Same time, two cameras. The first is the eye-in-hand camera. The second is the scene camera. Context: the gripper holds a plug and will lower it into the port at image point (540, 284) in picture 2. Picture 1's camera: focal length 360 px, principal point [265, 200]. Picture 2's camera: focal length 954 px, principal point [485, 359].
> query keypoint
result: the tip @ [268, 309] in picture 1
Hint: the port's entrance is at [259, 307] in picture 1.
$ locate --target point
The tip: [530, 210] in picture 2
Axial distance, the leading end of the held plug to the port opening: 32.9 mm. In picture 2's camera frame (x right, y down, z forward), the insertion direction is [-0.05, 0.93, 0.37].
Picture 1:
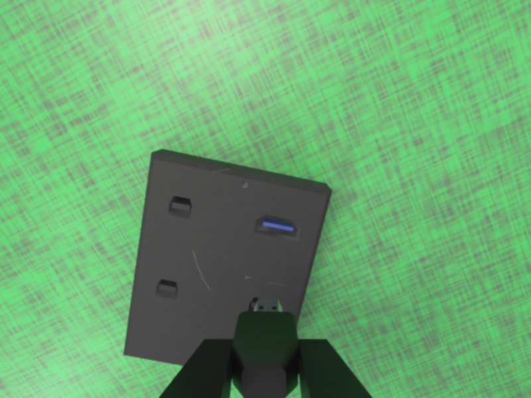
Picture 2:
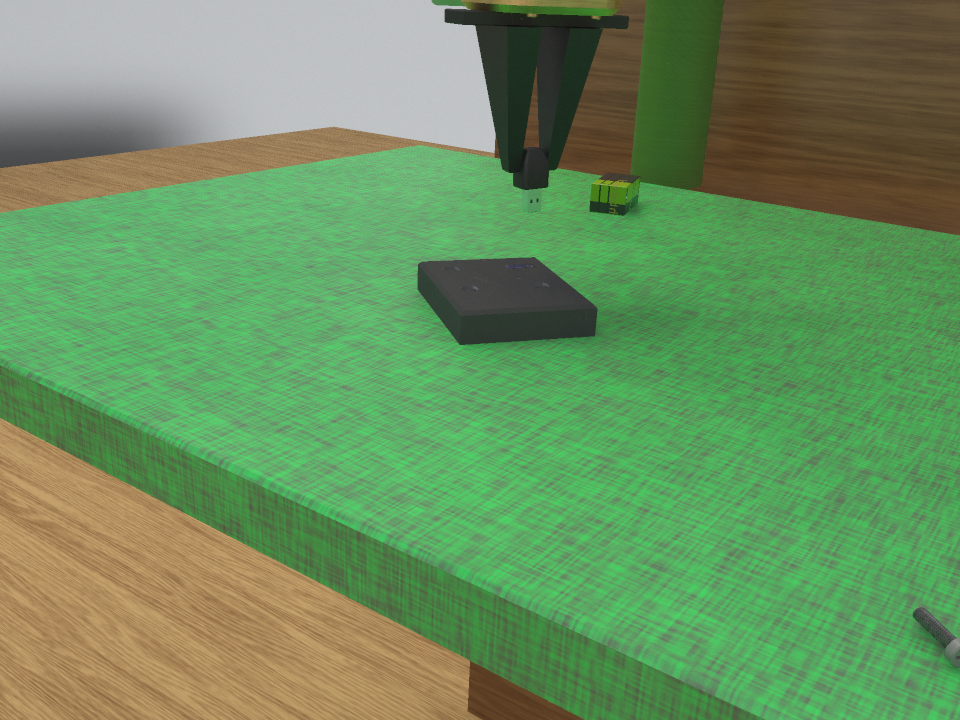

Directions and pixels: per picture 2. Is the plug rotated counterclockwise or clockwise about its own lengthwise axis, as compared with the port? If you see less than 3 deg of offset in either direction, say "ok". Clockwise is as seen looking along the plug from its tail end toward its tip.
counterclockwise
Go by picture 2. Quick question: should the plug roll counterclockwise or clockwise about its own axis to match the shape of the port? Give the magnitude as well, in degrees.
12.0 deg clockwise
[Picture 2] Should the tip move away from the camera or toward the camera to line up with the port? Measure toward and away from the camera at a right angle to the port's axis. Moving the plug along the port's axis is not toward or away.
toward
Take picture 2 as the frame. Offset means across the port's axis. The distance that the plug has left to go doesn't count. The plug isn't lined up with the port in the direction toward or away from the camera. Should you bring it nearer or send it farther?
Nearer
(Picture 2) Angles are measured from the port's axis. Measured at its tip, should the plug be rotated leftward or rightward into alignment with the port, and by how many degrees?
Leftward, 2.7°
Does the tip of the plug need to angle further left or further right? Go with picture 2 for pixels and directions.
Further left
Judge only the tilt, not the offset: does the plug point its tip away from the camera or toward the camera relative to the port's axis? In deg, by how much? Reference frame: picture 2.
0.5 deg toward
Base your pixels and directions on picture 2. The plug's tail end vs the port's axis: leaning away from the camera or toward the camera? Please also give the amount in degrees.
0.5 deg away
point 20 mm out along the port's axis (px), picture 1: [258, 338]
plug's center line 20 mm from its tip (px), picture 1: [265, 352]
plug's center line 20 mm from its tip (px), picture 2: [530, 170]
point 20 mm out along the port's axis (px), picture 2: [542, 245]
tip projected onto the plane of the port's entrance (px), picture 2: [526, 274]
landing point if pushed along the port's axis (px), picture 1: [267, 263]
